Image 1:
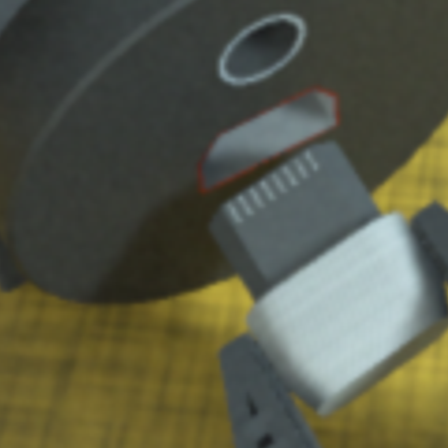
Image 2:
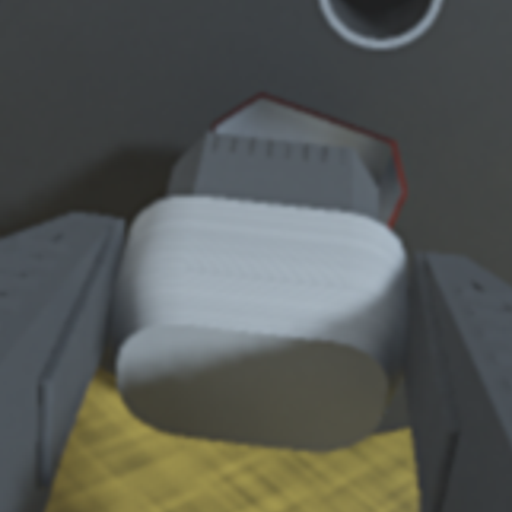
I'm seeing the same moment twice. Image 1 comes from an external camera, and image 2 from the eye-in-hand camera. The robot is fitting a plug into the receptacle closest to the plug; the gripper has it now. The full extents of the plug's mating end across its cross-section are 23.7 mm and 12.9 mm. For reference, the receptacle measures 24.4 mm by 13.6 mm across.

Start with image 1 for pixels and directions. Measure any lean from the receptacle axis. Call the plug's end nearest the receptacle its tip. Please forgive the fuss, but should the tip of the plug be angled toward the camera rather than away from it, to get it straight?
No

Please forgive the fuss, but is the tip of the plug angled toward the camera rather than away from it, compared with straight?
Yes

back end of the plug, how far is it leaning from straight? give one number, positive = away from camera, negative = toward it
+11.1°

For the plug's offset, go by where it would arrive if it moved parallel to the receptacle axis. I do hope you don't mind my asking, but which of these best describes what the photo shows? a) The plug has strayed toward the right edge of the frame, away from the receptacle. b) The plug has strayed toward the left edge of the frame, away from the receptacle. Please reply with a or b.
b

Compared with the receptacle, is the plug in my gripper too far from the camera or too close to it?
It's too close to the camera.

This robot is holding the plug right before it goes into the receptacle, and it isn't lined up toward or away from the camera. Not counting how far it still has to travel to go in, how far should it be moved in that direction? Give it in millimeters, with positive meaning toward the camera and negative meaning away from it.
-0.9 mm
